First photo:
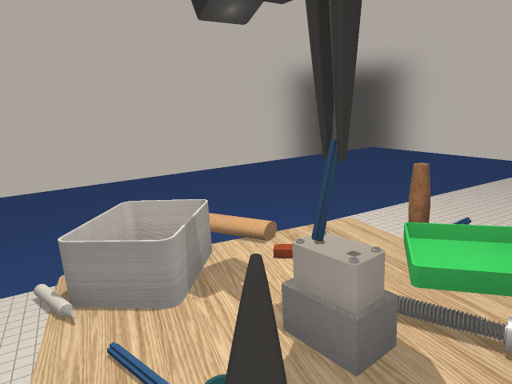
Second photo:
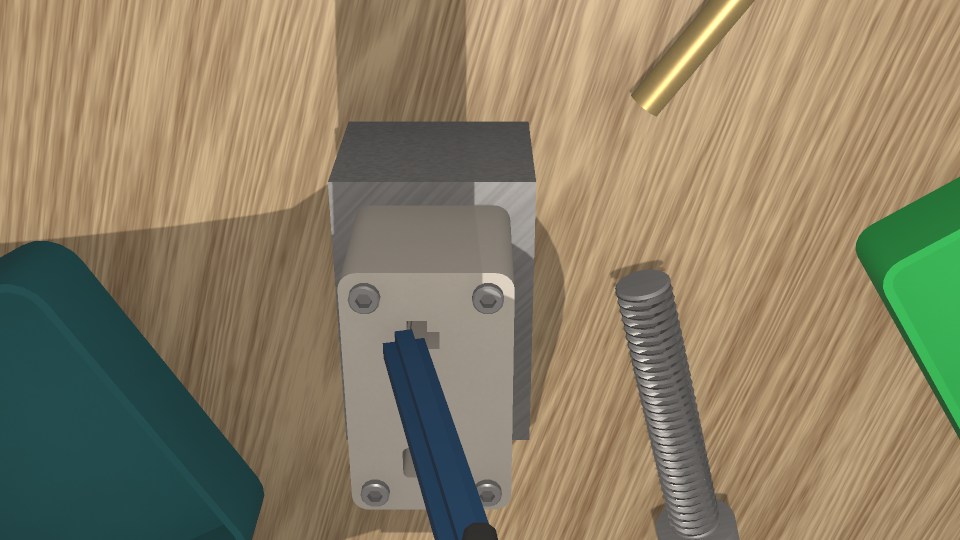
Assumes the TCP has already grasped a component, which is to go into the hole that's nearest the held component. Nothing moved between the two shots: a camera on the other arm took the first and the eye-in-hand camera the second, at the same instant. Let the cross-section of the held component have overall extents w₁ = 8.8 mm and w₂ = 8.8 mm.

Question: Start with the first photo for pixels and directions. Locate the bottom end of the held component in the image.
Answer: (317, 239)
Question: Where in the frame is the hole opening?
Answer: (319, 242)
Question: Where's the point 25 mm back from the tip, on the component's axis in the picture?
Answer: (323, 208)
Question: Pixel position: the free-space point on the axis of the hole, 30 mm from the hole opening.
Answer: (319, 204)
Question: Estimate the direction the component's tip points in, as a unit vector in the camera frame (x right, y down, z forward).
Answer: [-0.17, 0.98, 0.13]
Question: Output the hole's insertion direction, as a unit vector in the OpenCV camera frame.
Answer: [0.06, 0.97, 0.23]
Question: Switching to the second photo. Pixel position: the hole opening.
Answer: (417, 340)
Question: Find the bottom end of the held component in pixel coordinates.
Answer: (403, 346)
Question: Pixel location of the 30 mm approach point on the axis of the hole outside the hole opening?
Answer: (408, 423)
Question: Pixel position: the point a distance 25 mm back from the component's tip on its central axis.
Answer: (426, 420)
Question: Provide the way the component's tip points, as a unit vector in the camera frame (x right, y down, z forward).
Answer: [-0.24, -0.50, 0.84]
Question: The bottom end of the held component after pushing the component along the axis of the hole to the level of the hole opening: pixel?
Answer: (404, 340)
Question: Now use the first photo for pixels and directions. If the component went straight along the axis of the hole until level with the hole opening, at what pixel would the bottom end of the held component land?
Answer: (317, 243)
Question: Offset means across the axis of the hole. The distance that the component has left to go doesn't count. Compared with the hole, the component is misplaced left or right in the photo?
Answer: Left
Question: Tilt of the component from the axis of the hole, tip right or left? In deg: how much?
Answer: left, 11.8 degrees
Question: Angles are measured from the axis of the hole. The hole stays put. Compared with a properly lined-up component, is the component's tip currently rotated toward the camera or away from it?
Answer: The tip is rotated 7.8° toward the camera.
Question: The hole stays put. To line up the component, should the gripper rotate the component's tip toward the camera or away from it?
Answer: Rotate the tip 7.8° away from the camera.
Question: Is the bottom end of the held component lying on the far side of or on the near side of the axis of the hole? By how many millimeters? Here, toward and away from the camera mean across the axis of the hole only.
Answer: near side, 1.9 mm
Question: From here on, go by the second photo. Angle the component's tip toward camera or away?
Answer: away
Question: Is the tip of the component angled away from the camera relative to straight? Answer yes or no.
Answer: no
